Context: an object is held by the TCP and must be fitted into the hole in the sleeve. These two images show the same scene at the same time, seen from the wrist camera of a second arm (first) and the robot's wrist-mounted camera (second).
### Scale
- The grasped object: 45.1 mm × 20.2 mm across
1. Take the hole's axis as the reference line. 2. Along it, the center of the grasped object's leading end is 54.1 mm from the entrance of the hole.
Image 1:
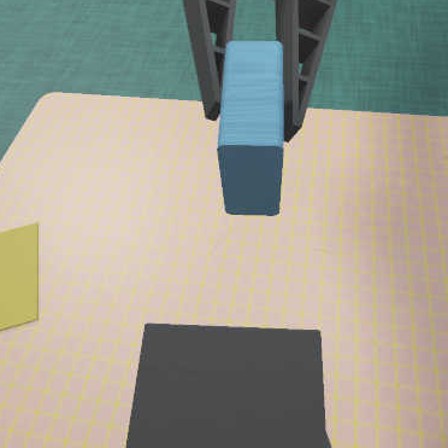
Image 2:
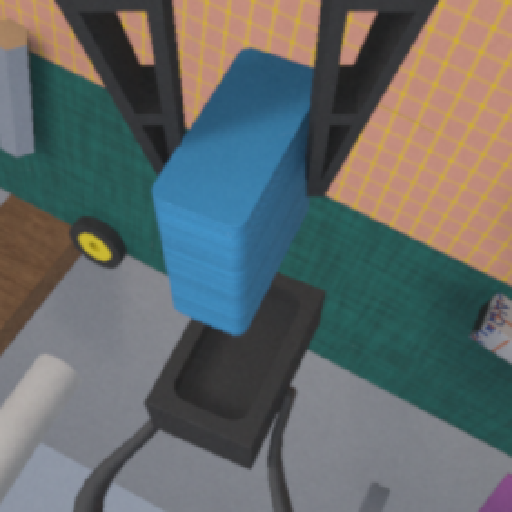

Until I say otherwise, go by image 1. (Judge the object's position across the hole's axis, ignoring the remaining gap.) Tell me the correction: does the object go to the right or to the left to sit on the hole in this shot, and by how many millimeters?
To the left, 1.9 millimeters
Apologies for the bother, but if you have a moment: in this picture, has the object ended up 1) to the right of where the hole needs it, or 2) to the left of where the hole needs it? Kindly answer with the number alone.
1
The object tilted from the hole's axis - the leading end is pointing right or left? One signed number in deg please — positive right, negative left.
0
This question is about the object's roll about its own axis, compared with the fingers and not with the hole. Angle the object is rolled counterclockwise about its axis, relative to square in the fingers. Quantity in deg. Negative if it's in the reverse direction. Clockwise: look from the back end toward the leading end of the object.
-25
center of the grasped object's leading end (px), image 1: (251, 184)
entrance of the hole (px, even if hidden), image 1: (237, 356)
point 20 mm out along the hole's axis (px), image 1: (241, 284)
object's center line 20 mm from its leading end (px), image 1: (253, 136)
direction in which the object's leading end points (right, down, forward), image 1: [-0.05, 0.83, -0.56]
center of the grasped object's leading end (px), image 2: (243, 254)
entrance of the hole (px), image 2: (238, 343)
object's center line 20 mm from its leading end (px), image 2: (243, 207)
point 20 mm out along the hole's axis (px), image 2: (237, 314)
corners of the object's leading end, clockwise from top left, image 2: (244, 179), (311, 204), (242, 338), (169, 309)
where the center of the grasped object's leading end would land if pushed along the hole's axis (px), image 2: (244, 345)
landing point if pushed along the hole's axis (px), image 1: (245, 357)
